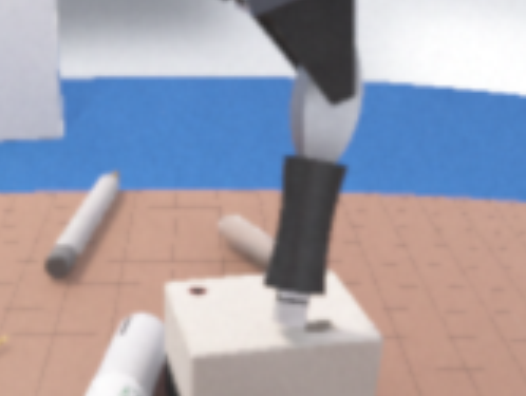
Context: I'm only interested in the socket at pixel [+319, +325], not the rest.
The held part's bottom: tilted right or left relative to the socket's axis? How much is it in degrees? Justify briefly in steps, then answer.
Bottom at x=287, y=324
50 mm back along its center line: x=314, y=167
If it were straight, that would be at x=297, y=173
The difference has a component of 16.5 px right
At about 3.37 px/mm, that's 16.5 / 3.37 = 4.9 mm
Its upper end leans asin(4.9 / 50) = 6° that way, so its bottom points left
Answer: left, 6 deg
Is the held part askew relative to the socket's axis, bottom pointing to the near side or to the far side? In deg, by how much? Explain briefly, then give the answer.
If it were straight, the held part would be seen about 61° from end-on
It's seen about 81° from end-on
Its upper end leans 81 - 61 = 20° to the far side, so its bottom points to the near side
Answer: near side, 20 deg
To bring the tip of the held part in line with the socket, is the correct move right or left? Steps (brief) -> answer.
Bottom at x=287, y=324, socket at x=319, y=325
Gap along the axis ≈ 2.2 mm
Pushed straight in, it lands at x=287, y=330
Its miss has a component of 31.5 px left
Scale that way ≈ 3.13 px/mm
Offset = 31.5 / 3.13 = 10.1 mm
Answer: right
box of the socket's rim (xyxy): [300, 318, 338, 332]
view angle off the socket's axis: 61 deg
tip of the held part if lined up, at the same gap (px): x=320, y=319
